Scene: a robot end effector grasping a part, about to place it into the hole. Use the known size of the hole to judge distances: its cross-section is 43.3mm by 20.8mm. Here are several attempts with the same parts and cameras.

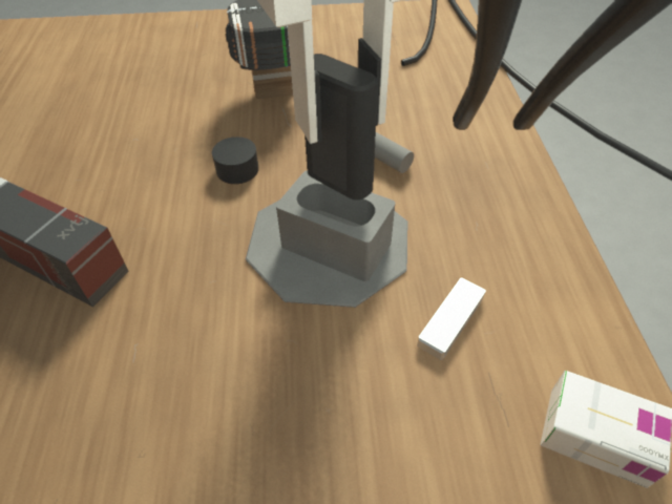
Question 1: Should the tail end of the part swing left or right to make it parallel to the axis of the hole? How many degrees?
0 degrees
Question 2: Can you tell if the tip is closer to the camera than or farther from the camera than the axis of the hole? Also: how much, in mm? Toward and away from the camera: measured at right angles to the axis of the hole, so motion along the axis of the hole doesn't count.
Farther, 3.9 mm
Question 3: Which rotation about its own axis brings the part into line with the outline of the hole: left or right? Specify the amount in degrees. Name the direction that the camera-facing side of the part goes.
Right, 12 degrees
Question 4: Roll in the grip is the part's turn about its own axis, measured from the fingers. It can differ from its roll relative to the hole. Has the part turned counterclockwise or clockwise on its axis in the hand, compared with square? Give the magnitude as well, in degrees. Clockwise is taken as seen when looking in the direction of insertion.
Counterclockwise, 27 degrees

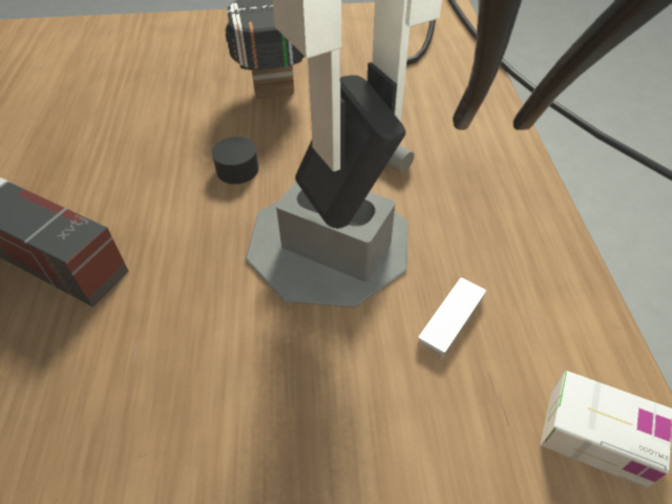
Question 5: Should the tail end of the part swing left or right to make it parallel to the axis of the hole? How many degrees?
Left, 22 degrees
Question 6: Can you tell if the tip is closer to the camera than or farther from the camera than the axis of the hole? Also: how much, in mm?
Closer, 9.7 mm
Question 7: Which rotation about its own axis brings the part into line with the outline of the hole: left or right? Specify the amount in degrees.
Right, 26 degrees
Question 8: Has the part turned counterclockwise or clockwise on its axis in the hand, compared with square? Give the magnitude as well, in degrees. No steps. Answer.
Counterclockwise, 4 degrees
